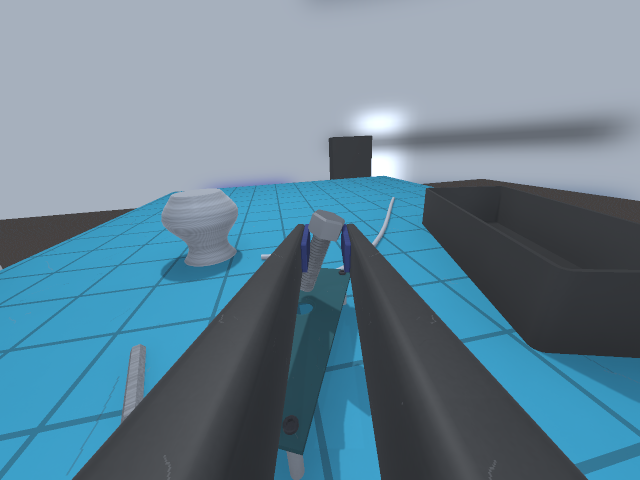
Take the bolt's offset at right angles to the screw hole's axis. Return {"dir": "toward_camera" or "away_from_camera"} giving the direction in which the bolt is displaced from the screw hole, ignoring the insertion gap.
{"dir": "away_from_camera"}
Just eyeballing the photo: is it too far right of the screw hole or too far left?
It's too far right.
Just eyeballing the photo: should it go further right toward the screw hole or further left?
It should go further left.
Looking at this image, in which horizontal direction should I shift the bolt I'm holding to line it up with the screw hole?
To the left.
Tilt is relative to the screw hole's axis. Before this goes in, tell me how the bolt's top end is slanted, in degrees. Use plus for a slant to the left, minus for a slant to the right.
-20.5°
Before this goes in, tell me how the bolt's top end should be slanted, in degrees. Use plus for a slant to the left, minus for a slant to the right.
+20.5°
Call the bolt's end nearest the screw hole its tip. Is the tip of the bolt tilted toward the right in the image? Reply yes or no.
no
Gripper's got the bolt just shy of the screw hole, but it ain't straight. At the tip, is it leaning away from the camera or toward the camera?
Away
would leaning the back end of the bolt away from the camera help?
yes
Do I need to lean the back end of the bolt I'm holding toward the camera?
No.
